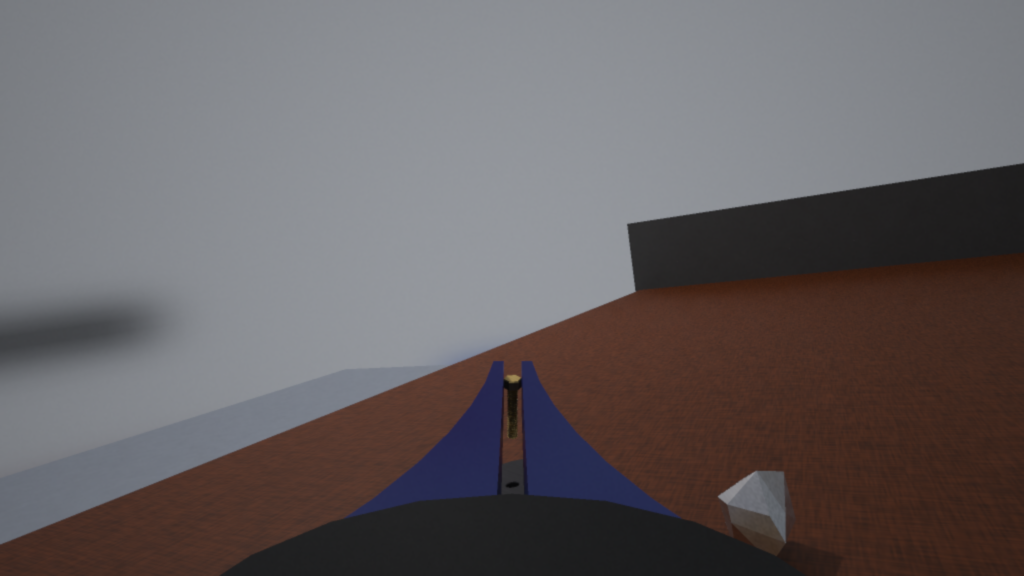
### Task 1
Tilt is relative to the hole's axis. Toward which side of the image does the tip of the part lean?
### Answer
Left
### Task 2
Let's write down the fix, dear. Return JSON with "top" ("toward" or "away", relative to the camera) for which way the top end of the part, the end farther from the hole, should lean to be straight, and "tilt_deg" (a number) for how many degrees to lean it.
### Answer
{"top": "away", "tilt_deg": 13}
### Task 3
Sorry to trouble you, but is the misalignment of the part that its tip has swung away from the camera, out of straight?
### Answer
Yes
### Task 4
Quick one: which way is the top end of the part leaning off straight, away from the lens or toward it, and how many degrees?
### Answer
Toward the lens, 13°
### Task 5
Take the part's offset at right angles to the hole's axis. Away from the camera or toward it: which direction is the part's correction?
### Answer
Toward the camera.
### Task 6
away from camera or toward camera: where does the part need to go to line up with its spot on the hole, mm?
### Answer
toward camera, 5.9 mm
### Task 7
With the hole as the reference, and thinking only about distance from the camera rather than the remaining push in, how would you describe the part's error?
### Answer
Further from the camera than the target
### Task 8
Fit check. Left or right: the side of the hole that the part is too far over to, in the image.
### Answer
Right
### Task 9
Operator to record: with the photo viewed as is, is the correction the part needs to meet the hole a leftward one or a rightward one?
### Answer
Leftward
